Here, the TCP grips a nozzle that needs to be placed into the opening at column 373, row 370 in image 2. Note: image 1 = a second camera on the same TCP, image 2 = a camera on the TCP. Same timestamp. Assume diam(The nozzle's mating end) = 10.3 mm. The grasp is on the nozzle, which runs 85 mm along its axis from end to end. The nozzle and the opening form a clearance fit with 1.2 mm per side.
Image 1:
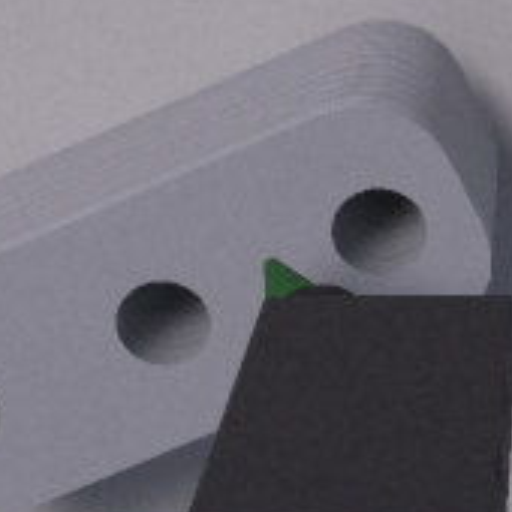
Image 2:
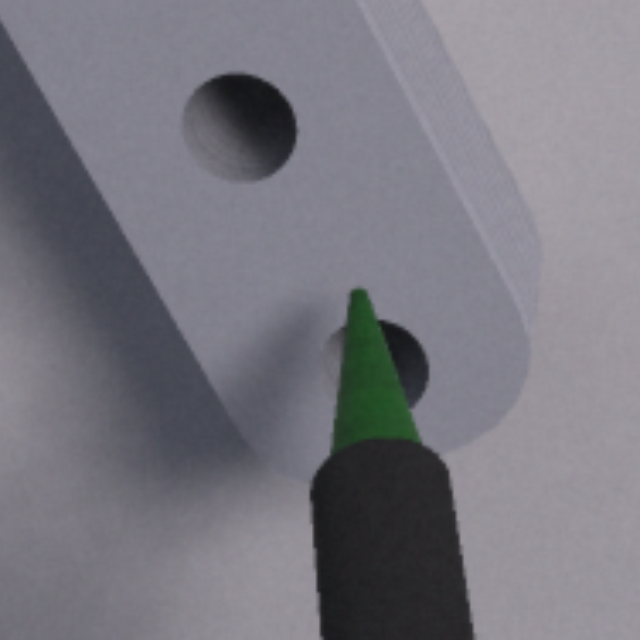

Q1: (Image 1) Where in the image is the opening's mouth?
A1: (379, 232)
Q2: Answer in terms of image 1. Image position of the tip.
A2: (271, 265)
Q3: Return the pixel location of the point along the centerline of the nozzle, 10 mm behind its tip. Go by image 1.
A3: (284, 288)
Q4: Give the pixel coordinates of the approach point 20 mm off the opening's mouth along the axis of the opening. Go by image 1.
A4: (365, 306)
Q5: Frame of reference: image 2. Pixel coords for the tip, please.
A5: (358, 295)
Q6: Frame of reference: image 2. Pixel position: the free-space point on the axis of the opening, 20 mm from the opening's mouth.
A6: (350, 445)
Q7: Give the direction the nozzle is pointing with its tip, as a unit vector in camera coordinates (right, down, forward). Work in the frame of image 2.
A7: [-0.20, -0.56, 0.80]
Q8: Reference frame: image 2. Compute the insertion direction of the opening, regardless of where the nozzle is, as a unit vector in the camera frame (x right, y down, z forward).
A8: [-0.02, -0.30, 0.95]
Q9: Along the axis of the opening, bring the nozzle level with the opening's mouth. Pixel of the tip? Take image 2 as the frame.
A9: (369, 265)
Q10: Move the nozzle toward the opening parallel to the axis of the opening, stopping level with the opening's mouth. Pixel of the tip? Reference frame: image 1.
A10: (281, 231)
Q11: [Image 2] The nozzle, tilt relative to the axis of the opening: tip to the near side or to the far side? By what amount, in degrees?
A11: near side, 14°
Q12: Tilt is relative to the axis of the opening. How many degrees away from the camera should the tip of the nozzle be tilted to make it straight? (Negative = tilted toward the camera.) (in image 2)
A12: 14°
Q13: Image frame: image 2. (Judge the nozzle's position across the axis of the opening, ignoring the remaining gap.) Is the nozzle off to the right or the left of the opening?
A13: It's off to the left.
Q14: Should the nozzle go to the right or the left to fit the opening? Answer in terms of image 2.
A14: It should go to the right.
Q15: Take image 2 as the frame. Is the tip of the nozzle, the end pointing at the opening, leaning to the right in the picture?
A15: No
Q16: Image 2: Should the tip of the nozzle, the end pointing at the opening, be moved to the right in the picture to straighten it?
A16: Yes
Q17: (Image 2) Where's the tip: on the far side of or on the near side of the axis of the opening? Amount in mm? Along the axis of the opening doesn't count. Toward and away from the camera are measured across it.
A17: near side, 12 mm
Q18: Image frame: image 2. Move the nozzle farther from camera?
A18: Yes
